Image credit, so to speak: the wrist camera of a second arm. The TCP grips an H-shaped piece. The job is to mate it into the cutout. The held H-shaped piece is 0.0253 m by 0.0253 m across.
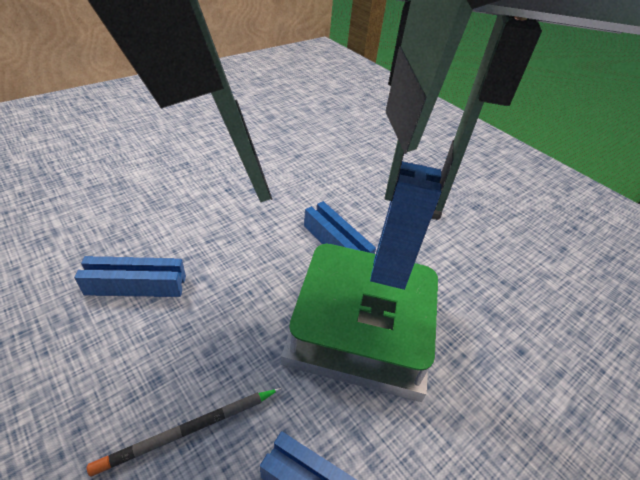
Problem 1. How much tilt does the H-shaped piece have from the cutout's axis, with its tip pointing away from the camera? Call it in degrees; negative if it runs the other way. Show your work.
If it were straight, the H-shaped piece would be seen about 42° from end-on
It's seen about 46° from end-on
Its tail end leans 46 - 42 = 4° away from the camera, so its tip points towards the camera
Answer: -4

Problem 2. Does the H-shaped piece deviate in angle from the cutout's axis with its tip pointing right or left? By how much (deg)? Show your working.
Tip at (388, 273)
50 mm back along its center line: (405, 222)
If it were straight, that would be at (404, 224)
The difference has a component of 0.7 px right
At about 1.55 px/mm, that's 0.7 / 1.55 = 0.5 mm
Its tail end leans asin(0.5 / 50) = 1° that way, so its tip points left
Answer: 1° left

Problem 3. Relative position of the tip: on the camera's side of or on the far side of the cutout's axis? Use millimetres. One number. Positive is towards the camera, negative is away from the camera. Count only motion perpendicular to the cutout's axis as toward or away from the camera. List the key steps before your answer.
Tip at (388, 273), cutout at (377, 310)
Gap along the axis ≈ 43.9 mm
Pushed straight in, it lands at (378, 308)
Its miss has a component of 2.4 px away from the camera
Scale that way ≈ 0.99 px/mm
Offset = 2.4 / 0.99 = 2.4 mm
Answer: -2.4
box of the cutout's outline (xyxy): [358, 293, 396, 329]
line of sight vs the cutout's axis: 37°
